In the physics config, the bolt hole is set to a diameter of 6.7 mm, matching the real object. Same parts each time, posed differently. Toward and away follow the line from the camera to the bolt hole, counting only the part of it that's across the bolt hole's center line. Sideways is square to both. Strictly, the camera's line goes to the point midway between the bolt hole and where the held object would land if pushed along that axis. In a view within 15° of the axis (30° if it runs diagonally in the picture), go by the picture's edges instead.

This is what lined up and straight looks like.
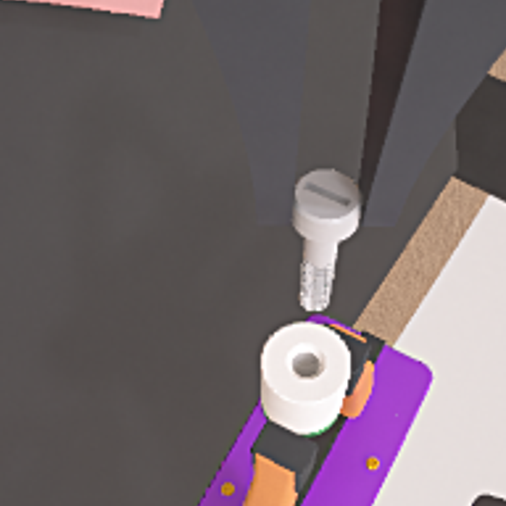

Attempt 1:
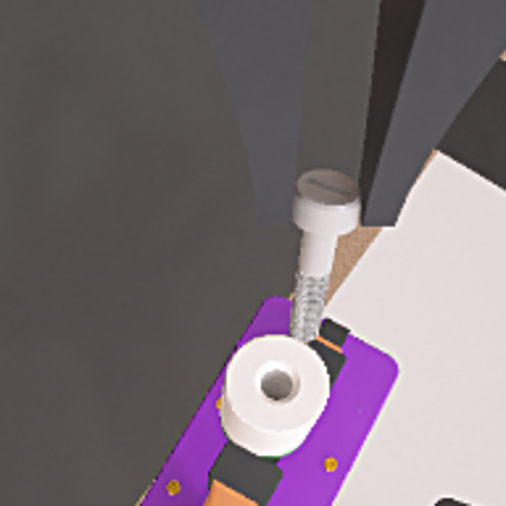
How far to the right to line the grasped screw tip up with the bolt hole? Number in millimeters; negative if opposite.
-1
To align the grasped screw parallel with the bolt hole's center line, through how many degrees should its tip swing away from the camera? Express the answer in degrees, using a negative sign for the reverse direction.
+19
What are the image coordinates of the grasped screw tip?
(303, 330)
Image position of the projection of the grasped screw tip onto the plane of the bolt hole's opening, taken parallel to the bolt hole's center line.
(295, 352)
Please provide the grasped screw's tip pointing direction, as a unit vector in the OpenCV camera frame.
[-0.08, 0.65, 0.75]
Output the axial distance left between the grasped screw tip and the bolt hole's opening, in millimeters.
12 mm

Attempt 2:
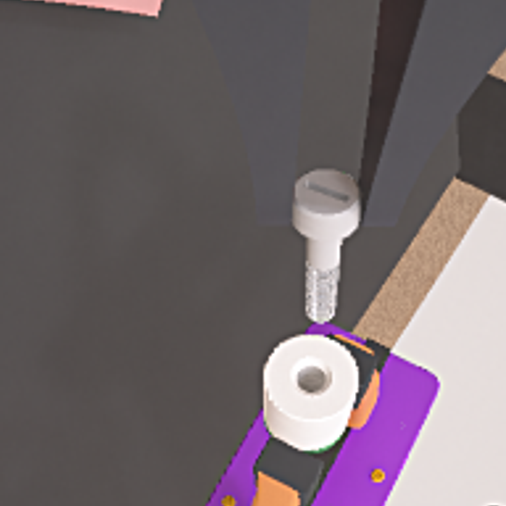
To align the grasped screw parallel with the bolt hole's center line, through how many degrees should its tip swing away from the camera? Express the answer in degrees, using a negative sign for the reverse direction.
+5
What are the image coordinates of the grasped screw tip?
(320, 310)
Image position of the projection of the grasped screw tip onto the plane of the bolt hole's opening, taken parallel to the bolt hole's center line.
(312, 361)
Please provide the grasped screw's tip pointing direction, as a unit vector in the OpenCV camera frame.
[0.04, 0.51, 0.86]
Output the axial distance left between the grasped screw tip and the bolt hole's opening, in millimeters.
23 mm

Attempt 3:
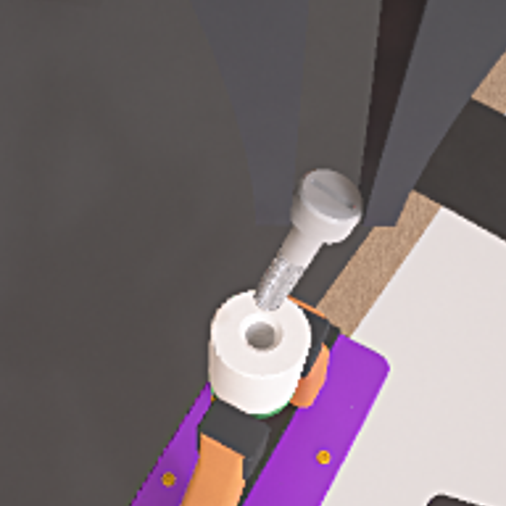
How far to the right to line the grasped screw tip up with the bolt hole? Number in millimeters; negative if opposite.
0
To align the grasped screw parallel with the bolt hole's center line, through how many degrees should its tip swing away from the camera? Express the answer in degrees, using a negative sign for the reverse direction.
+3
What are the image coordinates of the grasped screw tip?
(267, 299)
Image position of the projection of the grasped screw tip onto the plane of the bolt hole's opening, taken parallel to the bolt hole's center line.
(261, 332)
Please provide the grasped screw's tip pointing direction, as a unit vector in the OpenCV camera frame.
[-0.31, 0.43, 0.85]
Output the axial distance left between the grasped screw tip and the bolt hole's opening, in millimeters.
14 mm

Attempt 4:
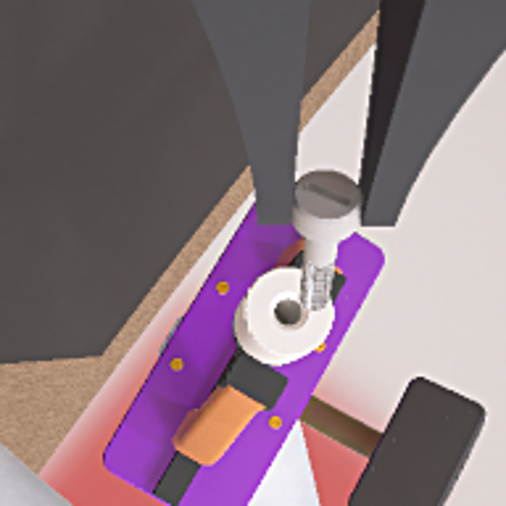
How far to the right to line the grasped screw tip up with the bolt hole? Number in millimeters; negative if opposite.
0
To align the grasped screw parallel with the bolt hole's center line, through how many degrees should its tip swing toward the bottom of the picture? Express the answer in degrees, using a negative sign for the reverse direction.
-19
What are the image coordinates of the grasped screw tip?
(314, 299)
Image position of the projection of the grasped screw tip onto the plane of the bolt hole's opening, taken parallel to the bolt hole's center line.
(289, 319)
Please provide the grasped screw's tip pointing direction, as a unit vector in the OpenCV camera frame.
[0.00, 0.42, 0.91]
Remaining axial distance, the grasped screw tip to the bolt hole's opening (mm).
Hard to tell when looking along the axis: probably 22 to 39 mm. A side view would settle it.

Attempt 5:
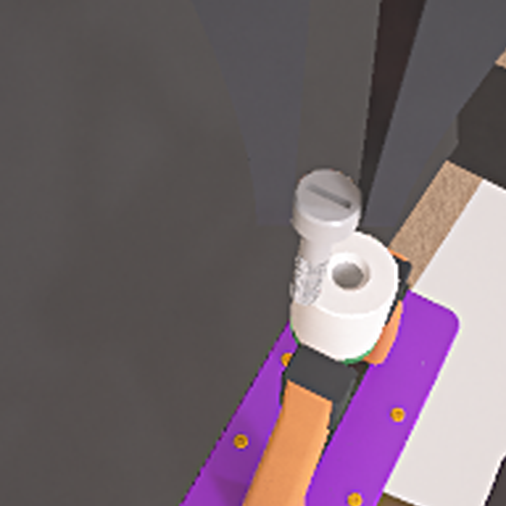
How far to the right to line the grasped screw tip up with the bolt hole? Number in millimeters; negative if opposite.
+8
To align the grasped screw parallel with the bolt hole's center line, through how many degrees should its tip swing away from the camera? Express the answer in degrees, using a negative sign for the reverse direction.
-1
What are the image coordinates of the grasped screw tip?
(304, 292)
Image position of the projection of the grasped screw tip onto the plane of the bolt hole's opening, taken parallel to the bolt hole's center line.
(304, 296)
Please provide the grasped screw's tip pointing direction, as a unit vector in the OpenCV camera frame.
[-0.06, 0.38, 0.92]
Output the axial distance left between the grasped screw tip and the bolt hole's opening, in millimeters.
2 mm

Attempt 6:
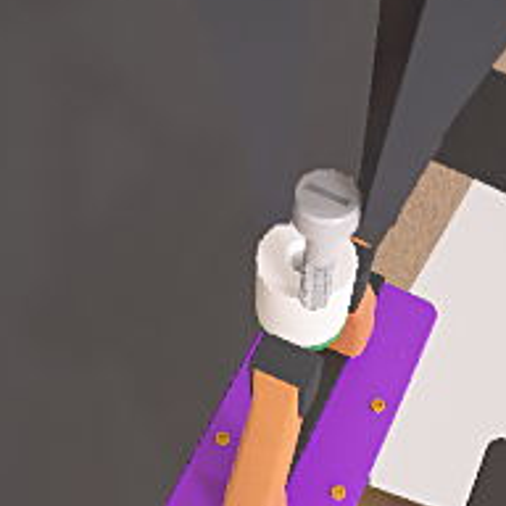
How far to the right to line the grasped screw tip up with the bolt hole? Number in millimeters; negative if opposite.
-2
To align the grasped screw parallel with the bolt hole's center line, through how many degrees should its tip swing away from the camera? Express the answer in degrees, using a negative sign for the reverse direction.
0
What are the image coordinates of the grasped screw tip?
(314, 299)
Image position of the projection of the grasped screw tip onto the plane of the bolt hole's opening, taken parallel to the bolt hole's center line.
(313, 305)
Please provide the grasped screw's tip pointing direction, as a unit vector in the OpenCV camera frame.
[0.00, 0.42, 0.91]
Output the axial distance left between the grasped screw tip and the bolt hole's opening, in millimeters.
3 mm
